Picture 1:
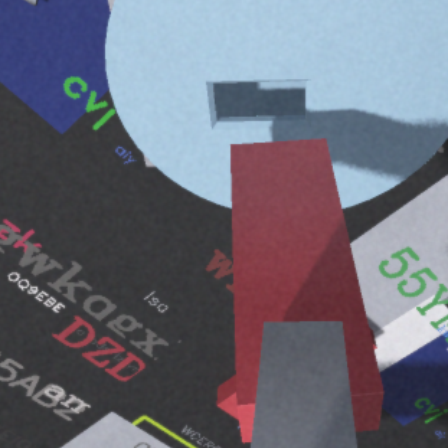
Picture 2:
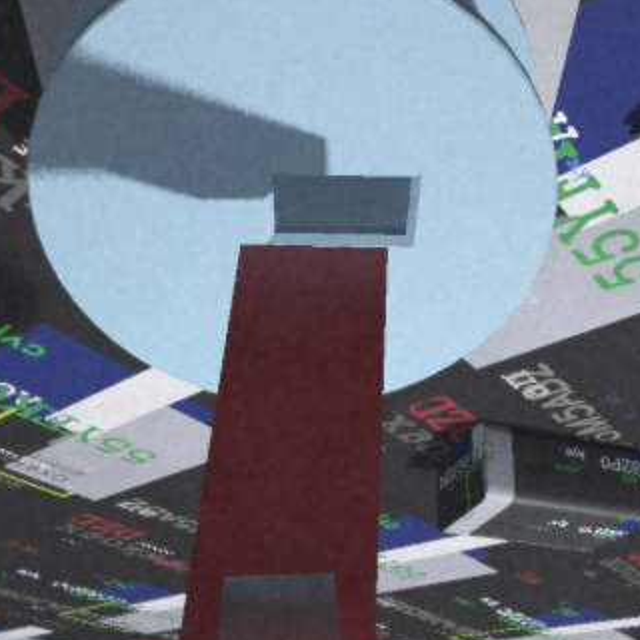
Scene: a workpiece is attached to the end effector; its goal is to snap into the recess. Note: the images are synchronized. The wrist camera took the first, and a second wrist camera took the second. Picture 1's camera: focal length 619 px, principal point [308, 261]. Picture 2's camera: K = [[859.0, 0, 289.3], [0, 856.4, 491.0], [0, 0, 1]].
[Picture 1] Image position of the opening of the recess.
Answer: [260, 105]
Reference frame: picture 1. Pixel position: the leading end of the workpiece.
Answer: [279, 160]
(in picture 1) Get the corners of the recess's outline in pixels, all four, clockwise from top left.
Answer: [212, 86], [306, 84], [306, 123], [216, 125]
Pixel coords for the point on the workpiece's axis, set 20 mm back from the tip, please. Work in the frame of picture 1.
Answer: [286, 217]
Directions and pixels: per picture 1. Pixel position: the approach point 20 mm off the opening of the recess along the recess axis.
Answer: [262, 159]
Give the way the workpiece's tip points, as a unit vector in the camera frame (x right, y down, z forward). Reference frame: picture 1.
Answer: [-0.10, -0.69, 0.72]
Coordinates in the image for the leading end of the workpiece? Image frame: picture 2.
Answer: [314, 270]
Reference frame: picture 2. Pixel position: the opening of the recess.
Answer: [340, 210]
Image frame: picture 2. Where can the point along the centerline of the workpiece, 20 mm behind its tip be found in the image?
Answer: [304, 378]
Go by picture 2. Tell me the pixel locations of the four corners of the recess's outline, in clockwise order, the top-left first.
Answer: [271, 179], [412, 181], [405, 240], [273, 237]
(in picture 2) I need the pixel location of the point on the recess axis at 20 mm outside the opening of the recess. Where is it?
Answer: [338, 294]
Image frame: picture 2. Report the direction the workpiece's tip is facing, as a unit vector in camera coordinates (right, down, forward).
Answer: [0.08, -0.86, 0.51]
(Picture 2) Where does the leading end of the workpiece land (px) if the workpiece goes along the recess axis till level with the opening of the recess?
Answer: [317, 198]
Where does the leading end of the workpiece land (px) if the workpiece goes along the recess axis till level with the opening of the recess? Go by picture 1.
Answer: [276, 112]
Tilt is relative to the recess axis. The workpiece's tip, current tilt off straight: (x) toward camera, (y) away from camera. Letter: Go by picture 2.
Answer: x
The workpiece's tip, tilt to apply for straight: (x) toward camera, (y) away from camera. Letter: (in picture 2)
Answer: y
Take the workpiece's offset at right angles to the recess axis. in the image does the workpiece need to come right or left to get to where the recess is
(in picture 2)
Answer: right
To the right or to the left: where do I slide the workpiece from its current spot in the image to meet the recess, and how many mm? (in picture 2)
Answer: To the right, 3.7 mm
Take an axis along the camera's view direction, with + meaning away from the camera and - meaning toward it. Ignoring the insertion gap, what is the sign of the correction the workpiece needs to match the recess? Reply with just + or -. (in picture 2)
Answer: +
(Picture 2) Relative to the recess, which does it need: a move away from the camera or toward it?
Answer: away
